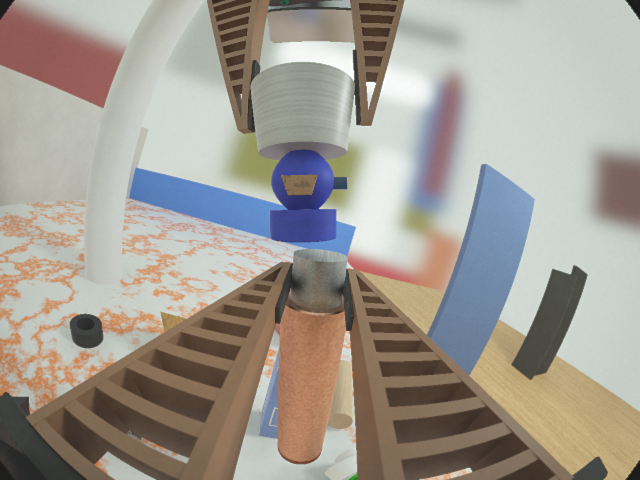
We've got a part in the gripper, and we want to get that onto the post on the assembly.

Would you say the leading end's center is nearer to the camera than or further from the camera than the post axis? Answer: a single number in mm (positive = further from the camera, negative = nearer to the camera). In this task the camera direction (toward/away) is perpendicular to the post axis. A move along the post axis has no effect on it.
1.4
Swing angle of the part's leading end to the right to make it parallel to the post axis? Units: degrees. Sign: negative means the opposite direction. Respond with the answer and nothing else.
-6
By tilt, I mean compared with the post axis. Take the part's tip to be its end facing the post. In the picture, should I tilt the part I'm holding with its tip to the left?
Yes
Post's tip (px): [320, 254]
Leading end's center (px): [303, 237]
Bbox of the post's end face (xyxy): [293, 248, 347, 262]
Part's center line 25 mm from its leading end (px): [302, 171]
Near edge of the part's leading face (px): [301, 242]
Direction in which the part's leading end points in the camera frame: [0.01, 0.99, 0.14]
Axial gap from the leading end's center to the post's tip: 5.5 mm
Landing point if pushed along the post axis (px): [302, 252]
